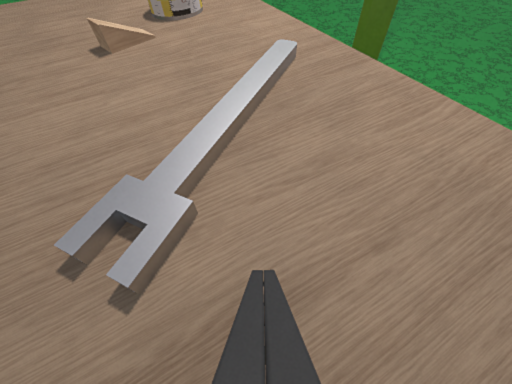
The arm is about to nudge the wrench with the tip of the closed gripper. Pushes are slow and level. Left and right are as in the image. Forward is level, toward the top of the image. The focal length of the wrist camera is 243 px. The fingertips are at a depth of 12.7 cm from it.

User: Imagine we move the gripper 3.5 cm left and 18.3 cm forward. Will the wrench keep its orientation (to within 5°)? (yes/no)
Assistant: no

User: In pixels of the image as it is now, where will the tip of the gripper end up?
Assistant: (223, 89)

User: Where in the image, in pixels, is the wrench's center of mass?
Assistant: (220, 126)
